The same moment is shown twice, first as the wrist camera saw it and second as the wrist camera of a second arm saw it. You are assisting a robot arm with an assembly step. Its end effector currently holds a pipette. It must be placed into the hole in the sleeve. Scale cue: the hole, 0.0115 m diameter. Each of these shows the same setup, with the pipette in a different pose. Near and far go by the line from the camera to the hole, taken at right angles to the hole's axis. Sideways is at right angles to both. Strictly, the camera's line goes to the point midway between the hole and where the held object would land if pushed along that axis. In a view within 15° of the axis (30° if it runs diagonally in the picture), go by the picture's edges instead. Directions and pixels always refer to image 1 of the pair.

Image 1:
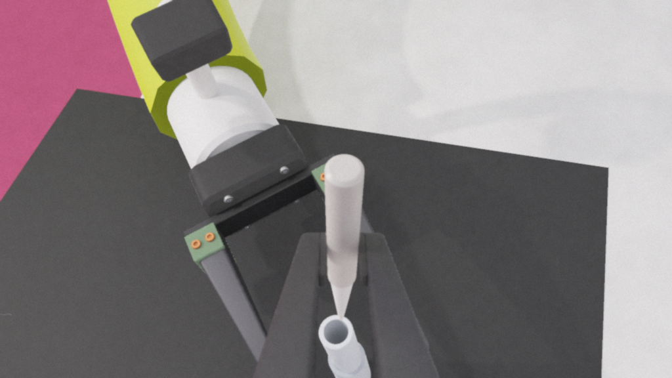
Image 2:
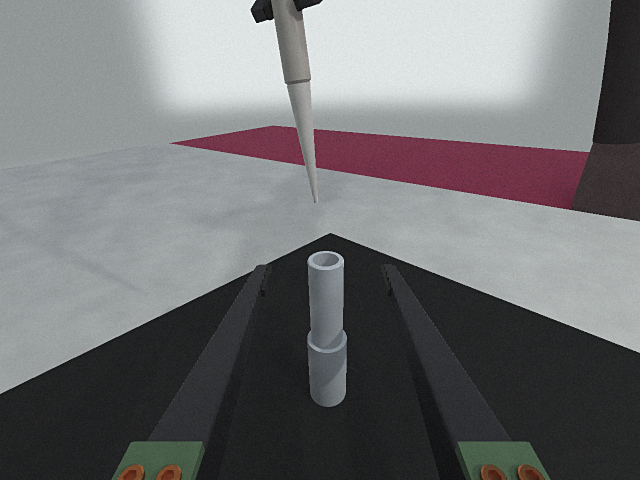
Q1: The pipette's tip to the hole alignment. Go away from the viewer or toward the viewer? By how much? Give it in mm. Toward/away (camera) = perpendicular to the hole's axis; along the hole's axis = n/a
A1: 4.0 mm away
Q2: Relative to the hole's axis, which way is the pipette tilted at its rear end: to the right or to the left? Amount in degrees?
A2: 7° right
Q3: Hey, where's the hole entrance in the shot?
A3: (335, 331)
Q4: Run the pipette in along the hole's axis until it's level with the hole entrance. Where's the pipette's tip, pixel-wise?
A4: (347, 336)

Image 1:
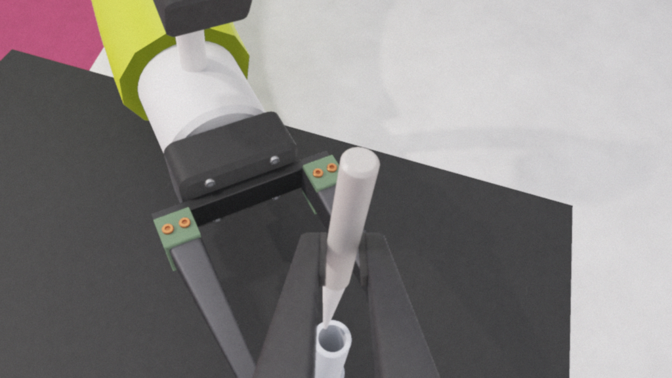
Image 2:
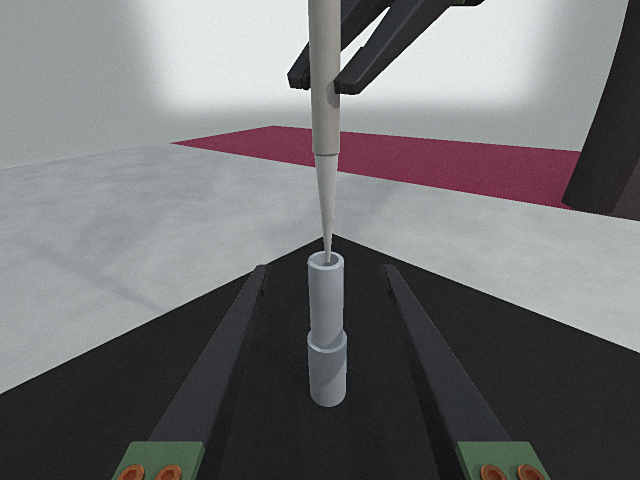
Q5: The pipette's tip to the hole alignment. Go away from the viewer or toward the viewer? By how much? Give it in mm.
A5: 3.1 mm toward
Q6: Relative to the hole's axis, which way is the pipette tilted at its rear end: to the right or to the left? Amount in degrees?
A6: 0°
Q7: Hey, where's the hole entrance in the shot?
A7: (332, 338)
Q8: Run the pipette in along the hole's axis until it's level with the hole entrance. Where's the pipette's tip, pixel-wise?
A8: (324, 328)

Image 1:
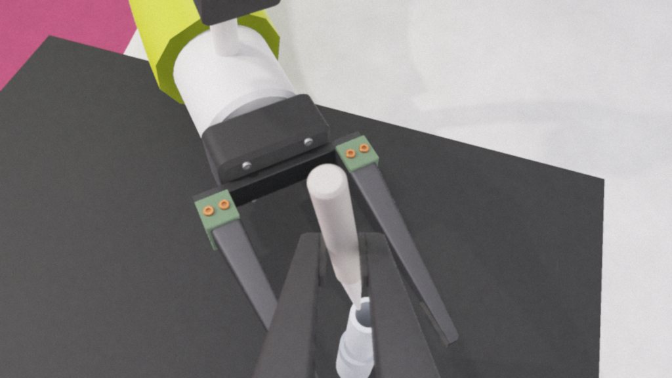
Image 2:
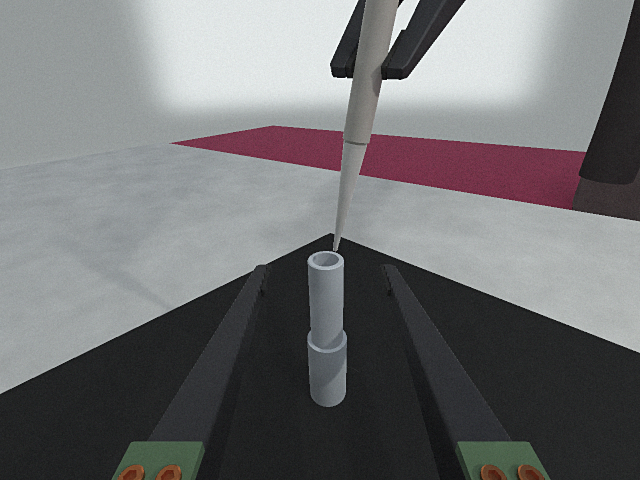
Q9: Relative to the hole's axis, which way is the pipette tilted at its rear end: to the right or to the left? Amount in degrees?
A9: 7° left
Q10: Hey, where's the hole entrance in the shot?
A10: (368, 314)
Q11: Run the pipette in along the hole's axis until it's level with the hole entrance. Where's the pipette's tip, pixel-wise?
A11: (357, 313)

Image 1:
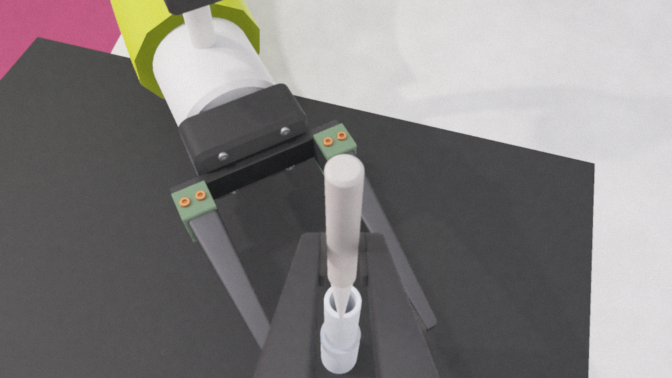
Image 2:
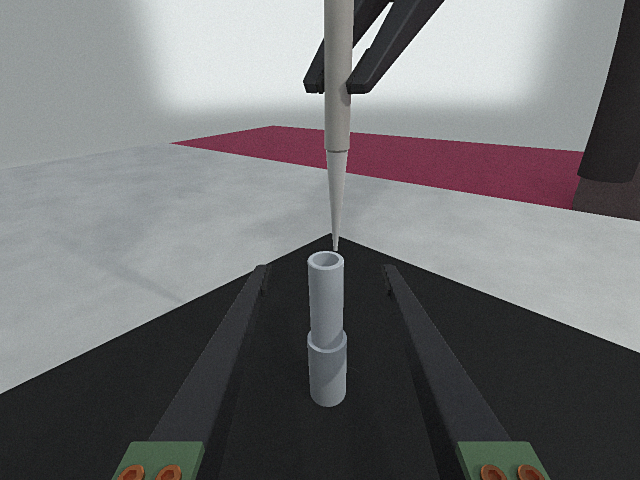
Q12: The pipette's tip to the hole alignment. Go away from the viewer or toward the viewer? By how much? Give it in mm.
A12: 8.1 mm away
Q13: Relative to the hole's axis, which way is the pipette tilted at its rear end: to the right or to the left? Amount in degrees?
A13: 1° left
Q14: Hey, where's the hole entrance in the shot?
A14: (342, 300)
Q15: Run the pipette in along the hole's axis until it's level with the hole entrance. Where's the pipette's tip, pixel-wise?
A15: (340, 319)

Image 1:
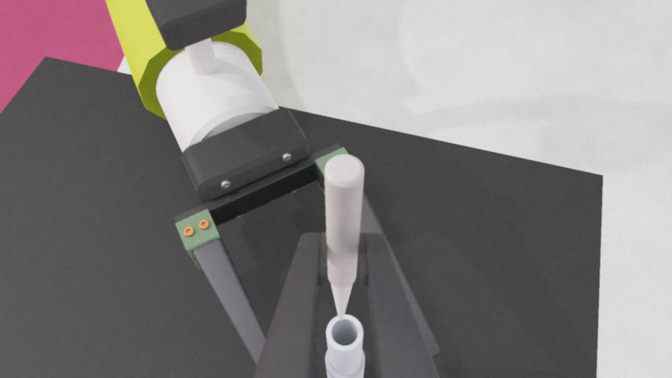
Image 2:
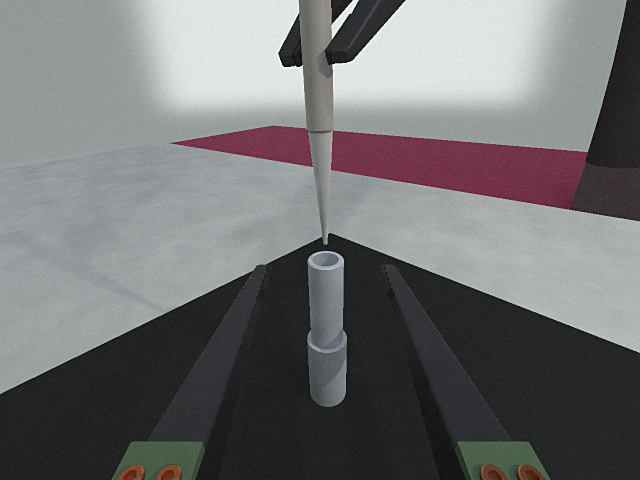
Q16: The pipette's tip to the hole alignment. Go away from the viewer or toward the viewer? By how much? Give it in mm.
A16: 2.8 mm toward
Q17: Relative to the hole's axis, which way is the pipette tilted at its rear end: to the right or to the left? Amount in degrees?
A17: 1° right
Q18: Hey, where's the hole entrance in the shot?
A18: (344, 332)
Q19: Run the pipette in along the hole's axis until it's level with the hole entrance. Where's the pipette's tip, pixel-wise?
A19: (341, 325)
